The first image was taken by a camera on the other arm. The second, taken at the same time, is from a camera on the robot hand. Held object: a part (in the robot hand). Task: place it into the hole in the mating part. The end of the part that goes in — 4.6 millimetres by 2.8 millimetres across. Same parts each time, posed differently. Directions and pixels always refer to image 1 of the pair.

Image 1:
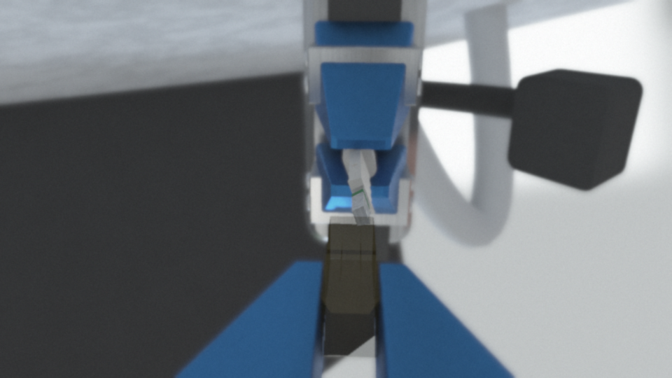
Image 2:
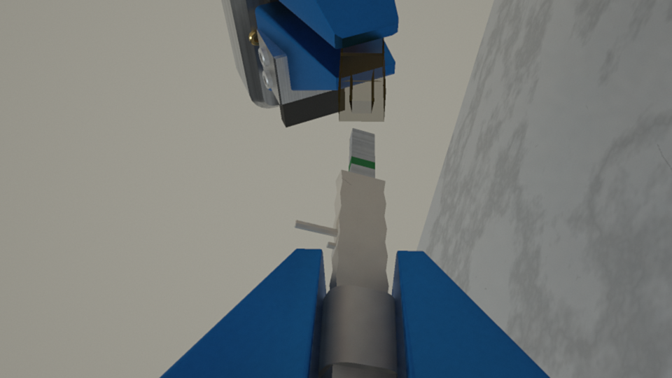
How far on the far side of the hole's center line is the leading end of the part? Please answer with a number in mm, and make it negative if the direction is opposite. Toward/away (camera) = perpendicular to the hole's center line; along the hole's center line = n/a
0.1
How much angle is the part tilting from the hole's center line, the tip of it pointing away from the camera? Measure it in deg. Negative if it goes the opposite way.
0.0
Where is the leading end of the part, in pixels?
(360, 216)
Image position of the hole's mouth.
(351, 240)
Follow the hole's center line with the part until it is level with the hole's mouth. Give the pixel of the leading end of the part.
(361, 240)
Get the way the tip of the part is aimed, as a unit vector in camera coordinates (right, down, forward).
[-0.04, 0.37, -0.93]

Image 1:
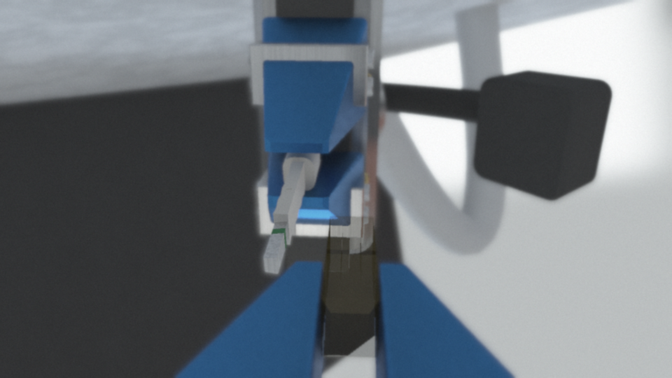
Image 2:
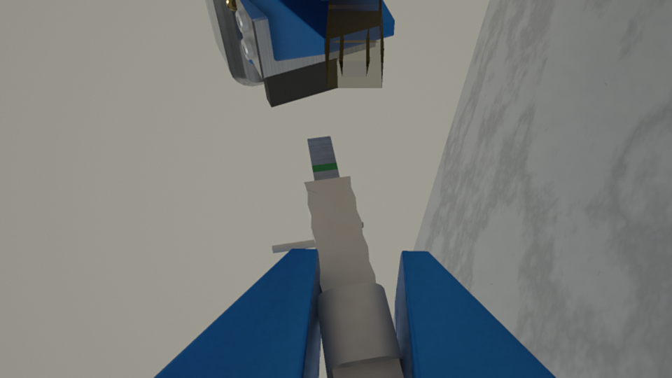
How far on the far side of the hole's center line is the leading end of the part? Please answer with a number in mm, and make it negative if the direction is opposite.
9.5
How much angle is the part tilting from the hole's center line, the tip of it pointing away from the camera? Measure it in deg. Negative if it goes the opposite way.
11.3
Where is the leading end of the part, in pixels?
(270, 265)
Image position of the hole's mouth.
(351, 240)
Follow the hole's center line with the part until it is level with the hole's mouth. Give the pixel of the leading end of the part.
(269, 270)
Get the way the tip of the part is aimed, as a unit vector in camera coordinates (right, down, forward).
[-0.09, 0.54, -0.84]

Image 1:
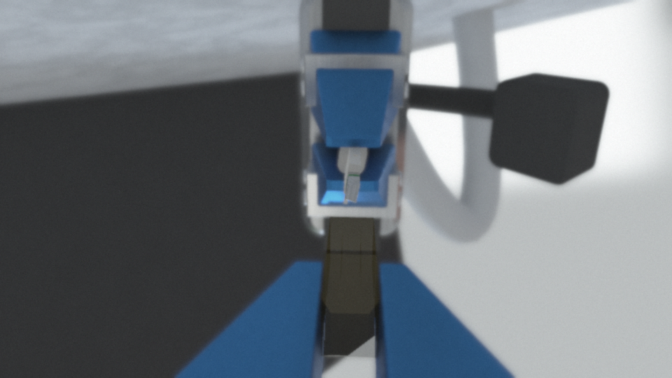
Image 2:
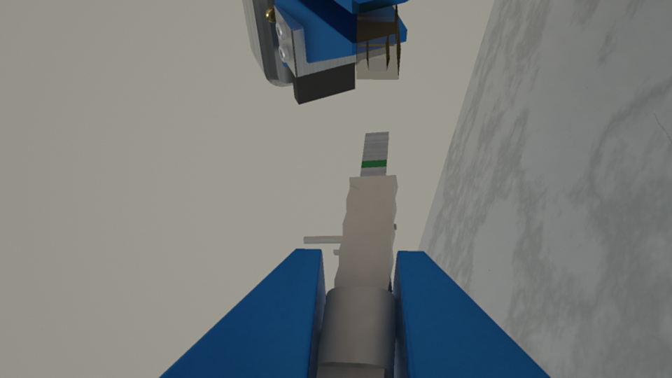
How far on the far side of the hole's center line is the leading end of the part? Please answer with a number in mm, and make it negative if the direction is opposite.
0.3
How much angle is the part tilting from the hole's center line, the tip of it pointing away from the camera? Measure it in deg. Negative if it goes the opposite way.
-4.6
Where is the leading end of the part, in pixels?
(352, 193)
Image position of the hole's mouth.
(351, 240)
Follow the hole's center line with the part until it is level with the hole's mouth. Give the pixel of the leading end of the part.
(351, 241)
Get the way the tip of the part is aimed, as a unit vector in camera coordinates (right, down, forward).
[-0.03, 0.30, -0.95]

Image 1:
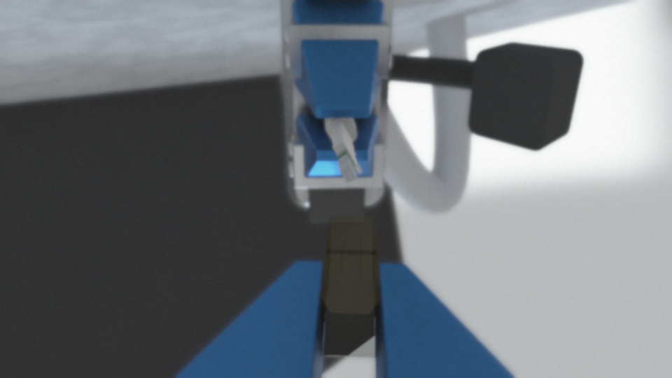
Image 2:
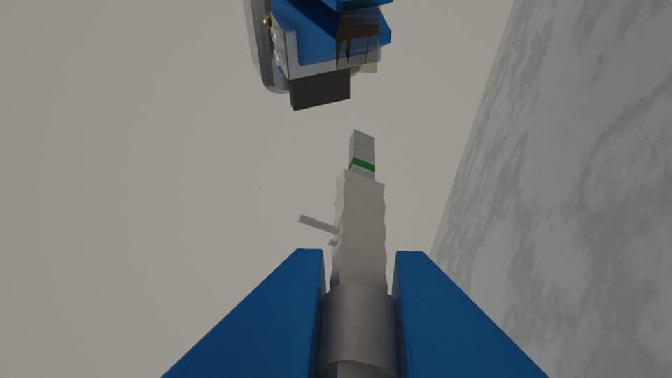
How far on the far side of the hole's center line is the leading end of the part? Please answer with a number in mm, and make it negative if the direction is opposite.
-2.7
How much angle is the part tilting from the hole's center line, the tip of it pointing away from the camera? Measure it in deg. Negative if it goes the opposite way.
2.7
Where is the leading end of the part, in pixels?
(347, 174)
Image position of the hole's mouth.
(351, 240)
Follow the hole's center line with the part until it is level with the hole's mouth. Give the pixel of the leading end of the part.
(345, 227)
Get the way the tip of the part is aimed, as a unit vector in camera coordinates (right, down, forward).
[0.03, 0.42, -0.91]
